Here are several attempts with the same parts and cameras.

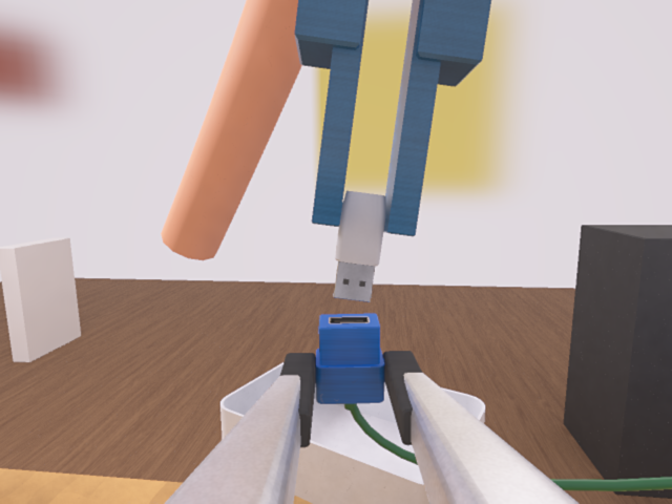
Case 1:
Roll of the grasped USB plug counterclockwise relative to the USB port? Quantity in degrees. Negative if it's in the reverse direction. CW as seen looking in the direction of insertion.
-1.1
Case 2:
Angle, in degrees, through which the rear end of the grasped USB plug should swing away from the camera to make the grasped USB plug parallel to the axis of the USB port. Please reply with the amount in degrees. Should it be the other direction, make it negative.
-7.7
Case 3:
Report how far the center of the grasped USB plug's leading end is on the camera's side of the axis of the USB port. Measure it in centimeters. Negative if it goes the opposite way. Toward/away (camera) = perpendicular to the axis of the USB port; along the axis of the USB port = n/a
0.1
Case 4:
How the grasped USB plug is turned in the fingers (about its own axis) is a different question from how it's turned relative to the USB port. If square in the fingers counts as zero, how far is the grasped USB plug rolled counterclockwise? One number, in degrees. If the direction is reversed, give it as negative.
-1.1
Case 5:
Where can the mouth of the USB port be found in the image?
(348, 320)
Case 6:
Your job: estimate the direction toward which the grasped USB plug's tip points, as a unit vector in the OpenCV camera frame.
[-0.13, 0.99, 0.09]

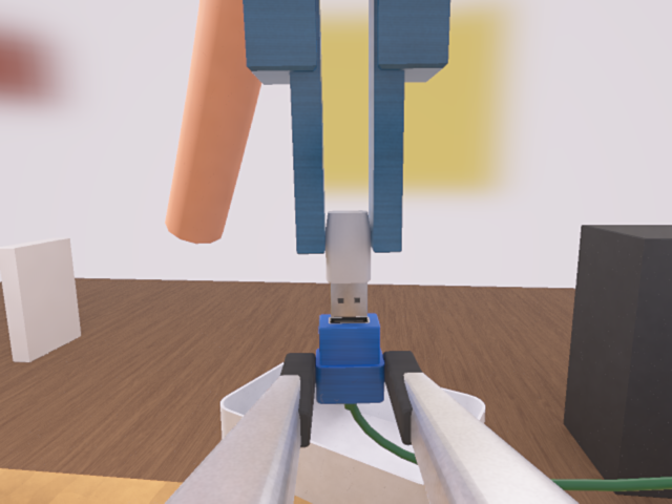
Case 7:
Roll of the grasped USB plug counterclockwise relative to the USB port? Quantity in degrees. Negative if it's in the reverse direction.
0.0
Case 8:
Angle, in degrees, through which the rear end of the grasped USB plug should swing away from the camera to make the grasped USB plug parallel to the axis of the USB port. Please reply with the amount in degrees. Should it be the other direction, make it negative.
0.0
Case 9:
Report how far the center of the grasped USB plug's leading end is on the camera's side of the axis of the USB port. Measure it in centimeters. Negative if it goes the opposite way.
0.0
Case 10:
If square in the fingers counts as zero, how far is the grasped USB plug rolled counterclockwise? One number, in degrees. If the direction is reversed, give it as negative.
0.0
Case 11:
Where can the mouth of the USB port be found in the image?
(348, 320)
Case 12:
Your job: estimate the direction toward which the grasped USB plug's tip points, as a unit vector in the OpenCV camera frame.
[0.02, 0.98, 0.21]

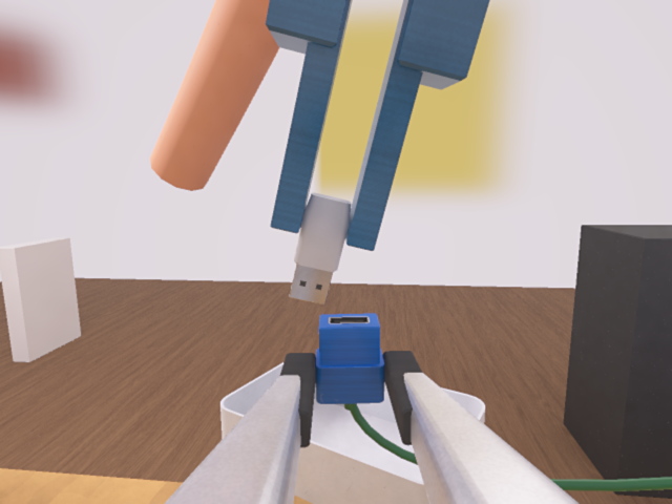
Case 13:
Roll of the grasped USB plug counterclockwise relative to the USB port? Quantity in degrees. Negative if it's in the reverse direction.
2.1
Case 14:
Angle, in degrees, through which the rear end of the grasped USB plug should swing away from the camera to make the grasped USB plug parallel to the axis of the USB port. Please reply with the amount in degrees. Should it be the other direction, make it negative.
3.0
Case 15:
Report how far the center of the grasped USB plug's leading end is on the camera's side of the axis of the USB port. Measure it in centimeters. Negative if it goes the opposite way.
-0.1
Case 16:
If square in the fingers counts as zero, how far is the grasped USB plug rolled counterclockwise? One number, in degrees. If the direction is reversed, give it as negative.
2.1
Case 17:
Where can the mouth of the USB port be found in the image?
(348, 320)
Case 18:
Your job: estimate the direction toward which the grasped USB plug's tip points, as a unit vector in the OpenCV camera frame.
[-0.23, 0.94, 0.25]

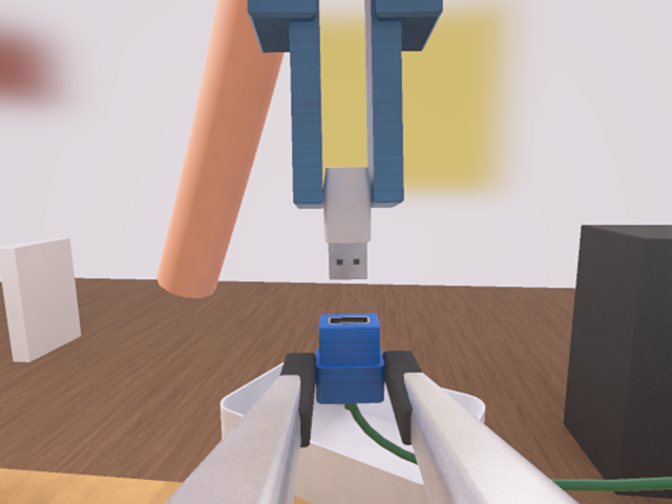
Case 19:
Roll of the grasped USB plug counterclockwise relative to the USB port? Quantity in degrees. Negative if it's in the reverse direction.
1.1
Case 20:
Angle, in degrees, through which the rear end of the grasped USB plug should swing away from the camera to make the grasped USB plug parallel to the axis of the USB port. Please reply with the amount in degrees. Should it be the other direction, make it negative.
0.0
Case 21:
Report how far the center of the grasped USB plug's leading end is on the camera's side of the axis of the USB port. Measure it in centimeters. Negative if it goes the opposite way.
0.4
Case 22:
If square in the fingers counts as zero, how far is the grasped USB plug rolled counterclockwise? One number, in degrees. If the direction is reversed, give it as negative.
0.0
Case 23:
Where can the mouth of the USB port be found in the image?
(348, 320)
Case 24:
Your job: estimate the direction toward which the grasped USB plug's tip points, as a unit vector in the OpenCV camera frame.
[0.02, 0.98, 0.21]

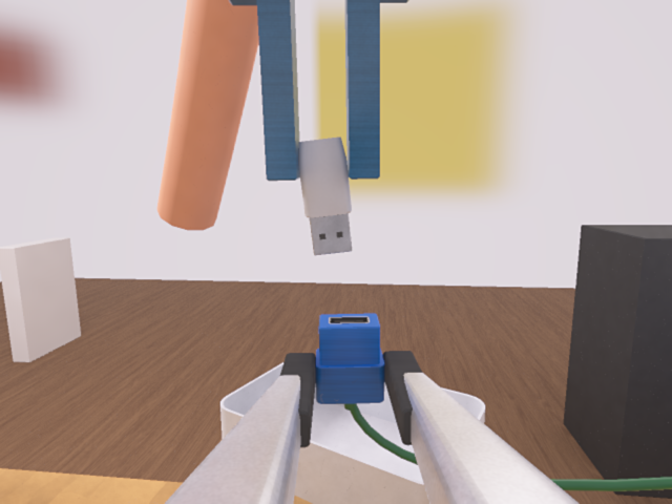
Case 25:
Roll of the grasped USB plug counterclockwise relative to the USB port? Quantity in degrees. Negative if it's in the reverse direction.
0.0
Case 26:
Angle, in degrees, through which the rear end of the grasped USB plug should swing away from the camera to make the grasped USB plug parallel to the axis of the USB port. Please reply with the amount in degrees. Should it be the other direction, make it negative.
0.7
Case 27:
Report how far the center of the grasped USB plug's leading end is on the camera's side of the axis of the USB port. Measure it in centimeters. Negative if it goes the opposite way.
0.3
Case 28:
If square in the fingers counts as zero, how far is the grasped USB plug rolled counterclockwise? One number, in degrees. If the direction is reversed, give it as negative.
0.0
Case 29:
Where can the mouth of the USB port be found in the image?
(348, 320)
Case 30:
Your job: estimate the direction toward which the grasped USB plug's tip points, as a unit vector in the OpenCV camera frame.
[0.11, 0.97, 0.22]
